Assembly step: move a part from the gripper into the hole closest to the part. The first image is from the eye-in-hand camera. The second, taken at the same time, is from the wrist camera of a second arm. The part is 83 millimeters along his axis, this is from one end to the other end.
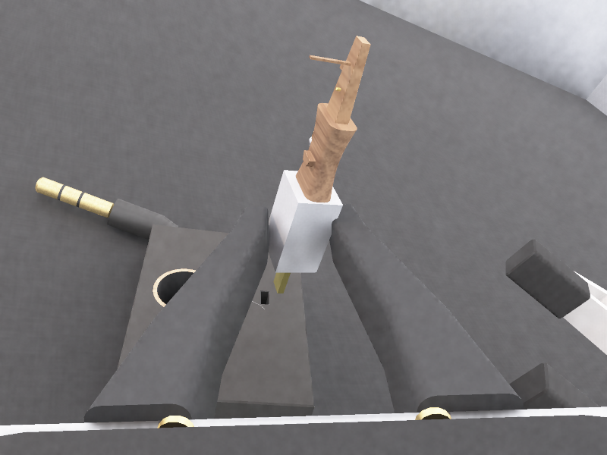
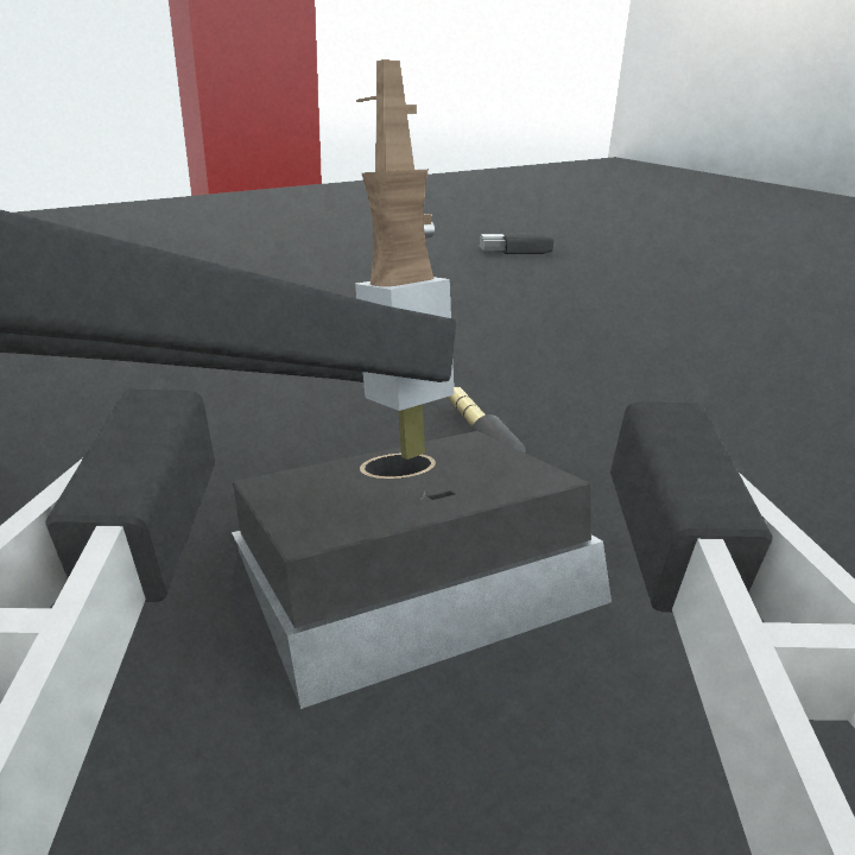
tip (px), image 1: (278, 287)
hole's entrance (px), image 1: (265, 297)
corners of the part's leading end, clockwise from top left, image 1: (273, 281), (279, 281), (283, 293), (277, 293)
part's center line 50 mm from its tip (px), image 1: (322, 158)
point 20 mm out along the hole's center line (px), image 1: (274, 254)
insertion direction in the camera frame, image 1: [-0.20, 0.78, 0.59]
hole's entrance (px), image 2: (441, 495)
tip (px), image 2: (413, 455)
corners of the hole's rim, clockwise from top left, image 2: (427, 496), (450, 490), (455, 494), (432, 499)
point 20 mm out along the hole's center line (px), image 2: (436, 417)
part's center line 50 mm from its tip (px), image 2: (399, 235)
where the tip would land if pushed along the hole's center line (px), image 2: (417, 504)
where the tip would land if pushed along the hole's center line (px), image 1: (271, 314)
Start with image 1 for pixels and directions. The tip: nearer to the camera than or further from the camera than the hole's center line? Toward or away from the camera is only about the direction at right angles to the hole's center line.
nearer
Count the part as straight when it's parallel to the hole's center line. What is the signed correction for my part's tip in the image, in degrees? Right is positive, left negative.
4°
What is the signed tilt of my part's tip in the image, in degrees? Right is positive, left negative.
-4°
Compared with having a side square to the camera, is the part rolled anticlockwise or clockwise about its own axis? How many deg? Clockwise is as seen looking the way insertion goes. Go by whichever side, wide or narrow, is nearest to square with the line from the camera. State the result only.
anticlockwise, 28 deg
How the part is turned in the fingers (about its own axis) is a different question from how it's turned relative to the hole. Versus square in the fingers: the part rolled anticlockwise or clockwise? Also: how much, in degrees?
anticlockwise, 15 deg
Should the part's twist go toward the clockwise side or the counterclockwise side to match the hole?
clockwise
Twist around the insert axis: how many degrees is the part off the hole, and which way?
13°, counterclockwise
